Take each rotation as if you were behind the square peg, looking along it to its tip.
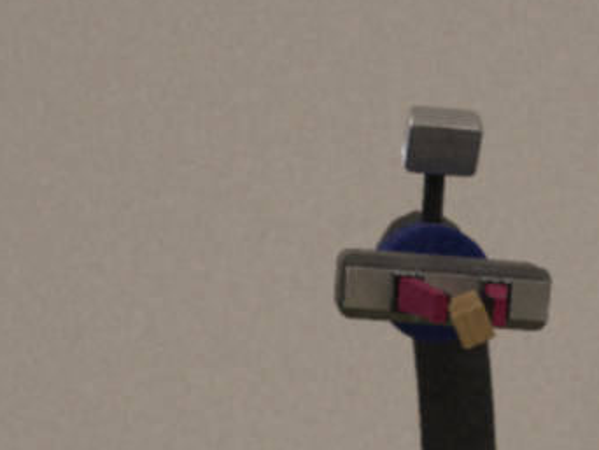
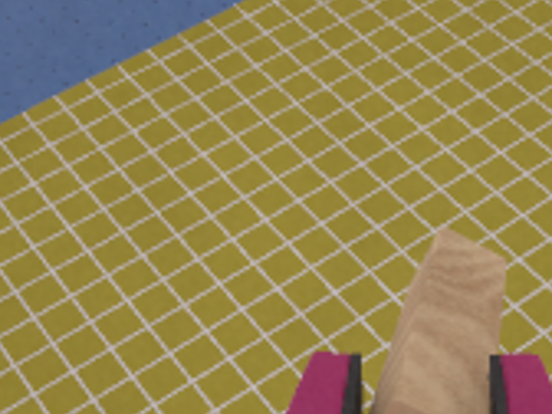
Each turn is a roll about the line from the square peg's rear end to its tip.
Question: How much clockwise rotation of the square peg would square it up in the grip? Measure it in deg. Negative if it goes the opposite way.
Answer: -27
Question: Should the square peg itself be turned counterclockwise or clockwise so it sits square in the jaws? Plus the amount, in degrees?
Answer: Counterclockwise, 27 degrees
